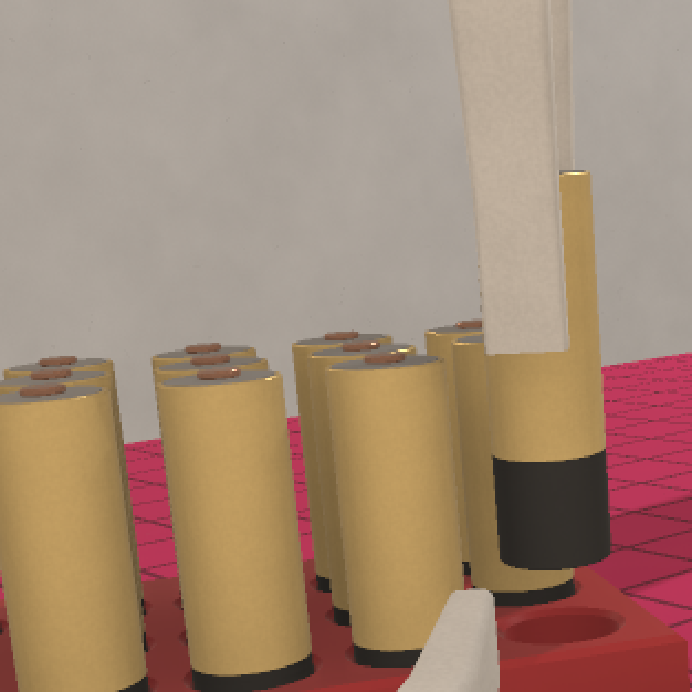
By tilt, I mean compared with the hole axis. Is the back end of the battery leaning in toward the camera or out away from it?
toward
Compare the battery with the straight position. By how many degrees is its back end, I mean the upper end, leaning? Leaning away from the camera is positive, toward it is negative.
-2°
